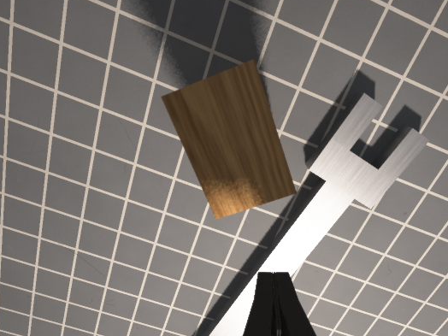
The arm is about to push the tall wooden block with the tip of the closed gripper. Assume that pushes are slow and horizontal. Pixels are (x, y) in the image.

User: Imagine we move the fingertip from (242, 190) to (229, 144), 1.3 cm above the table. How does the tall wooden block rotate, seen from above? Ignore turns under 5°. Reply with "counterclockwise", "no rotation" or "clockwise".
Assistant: clockwise
